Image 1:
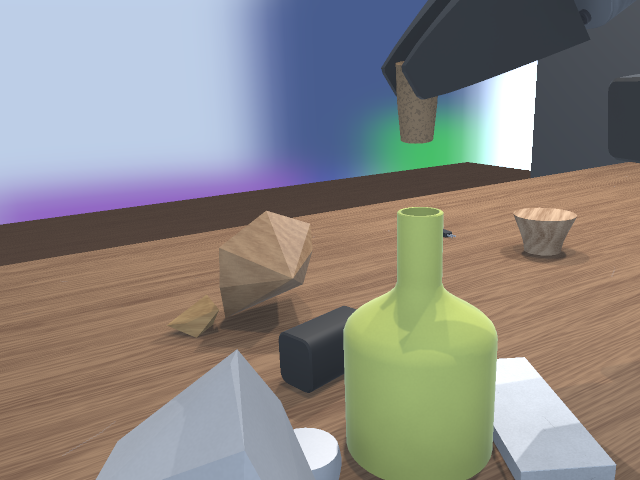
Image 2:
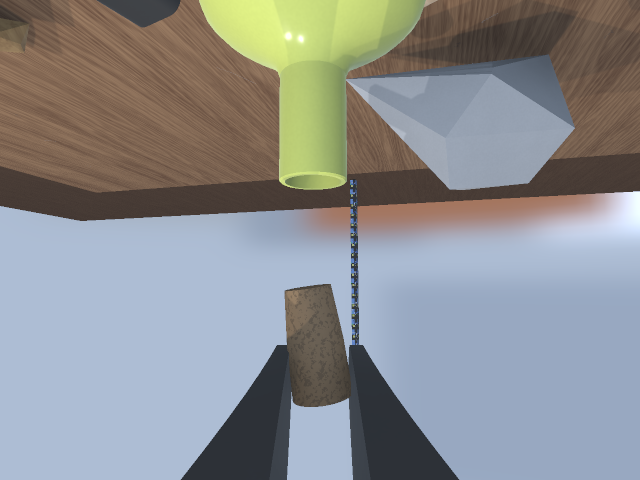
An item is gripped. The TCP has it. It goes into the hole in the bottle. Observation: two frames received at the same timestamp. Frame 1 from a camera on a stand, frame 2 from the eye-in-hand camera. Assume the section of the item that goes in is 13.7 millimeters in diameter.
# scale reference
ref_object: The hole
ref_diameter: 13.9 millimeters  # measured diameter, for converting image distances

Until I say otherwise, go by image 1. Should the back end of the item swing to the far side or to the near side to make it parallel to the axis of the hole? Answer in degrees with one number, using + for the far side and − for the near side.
9
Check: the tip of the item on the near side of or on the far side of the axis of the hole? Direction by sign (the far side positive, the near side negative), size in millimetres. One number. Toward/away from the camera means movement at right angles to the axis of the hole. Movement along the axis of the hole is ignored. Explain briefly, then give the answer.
Image 1: tip at x=416, y=139, hole at x=420, y=211
Image 2: tip at x=307, y=287, hole at x=313, y=182
Let g be the gap along the axis, d the offset away from image 1's camera, and s the offset to the right in image 1
s ≈ -1.3 mm
In image 1 it looks 25.3 mm out along the axis: 0.98 g + 0.22 d = 25.3
In image 2 it looks -1.4 mm across the axis (right is positive): -0.91 d + 0.41 s = -1.4
Solving: g = 25.6 mm, d = 1.0 mm
Answer: 1.0
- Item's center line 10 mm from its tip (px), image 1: x=417, y=111
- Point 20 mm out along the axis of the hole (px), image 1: x=420, y=156
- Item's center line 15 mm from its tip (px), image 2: x=316, y=349
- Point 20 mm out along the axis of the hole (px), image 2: x=313, y=263
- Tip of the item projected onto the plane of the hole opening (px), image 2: x=307, y=183
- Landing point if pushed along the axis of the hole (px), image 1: x=416, y=211
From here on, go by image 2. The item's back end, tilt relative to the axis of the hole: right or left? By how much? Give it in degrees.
Right, 8°
